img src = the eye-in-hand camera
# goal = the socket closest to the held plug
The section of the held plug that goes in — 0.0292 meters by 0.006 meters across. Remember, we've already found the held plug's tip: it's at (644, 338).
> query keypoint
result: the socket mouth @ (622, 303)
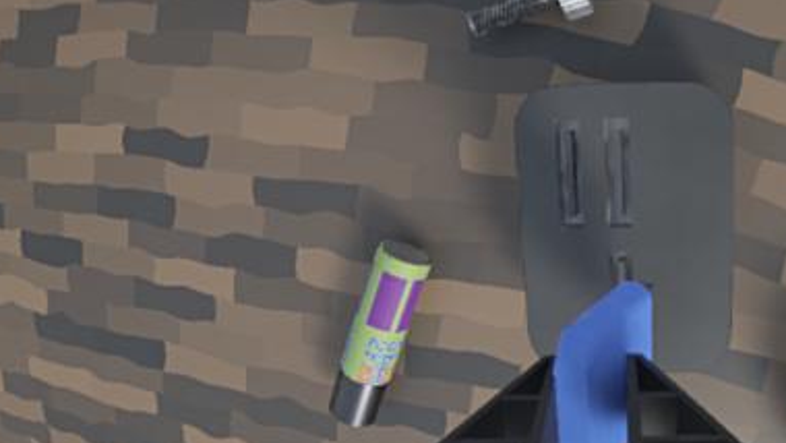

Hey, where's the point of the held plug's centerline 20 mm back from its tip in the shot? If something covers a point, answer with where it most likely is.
(616, 368)

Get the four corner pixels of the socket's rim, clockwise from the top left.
(608, 251), (632, 251), (634, 353), (611, 353)

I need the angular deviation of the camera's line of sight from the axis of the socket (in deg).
17

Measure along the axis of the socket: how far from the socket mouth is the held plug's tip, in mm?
19.8 mm

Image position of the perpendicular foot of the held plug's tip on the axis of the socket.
(615, 325)

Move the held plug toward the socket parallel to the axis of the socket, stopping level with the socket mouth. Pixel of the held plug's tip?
(647, 315)

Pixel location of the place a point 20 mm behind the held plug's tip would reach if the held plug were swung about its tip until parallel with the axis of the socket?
(639, 366)

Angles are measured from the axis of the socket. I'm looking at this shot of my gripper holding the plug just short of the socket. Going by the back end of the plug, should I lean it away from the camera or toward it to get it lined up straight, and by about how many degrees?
Toward the camera, 6°

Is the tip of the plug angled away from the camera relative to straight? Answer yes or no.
no

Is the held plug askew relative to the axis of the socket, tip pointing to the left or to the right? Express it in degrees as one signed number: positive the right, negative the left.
15

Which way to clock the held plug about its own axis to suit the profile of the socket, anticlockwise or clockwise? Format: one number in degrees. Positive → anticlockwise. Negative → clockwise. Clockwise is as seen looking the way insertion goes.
1

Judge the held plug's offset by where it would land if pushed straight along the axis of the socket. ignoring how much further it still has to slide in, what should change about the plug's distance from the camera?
make it closer

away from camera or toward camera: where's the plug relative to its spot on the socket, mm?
away from camera, 1.7 mm

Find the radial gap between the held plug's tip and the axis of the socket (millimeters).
7.8
